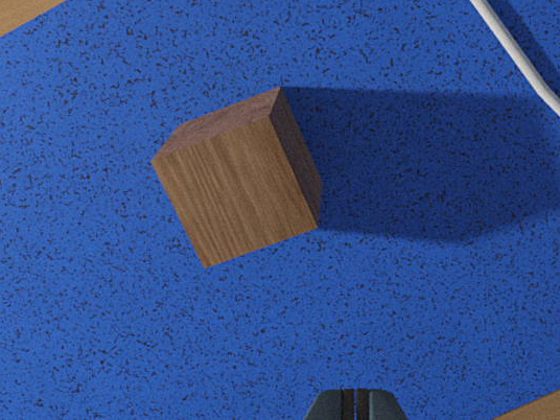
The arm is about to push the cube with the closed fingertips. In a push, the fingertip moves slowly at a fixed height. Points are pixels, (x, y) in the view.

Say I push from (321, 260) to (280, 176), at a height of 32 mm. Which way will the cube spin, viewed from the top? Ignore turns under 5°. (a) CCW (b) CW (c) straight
a
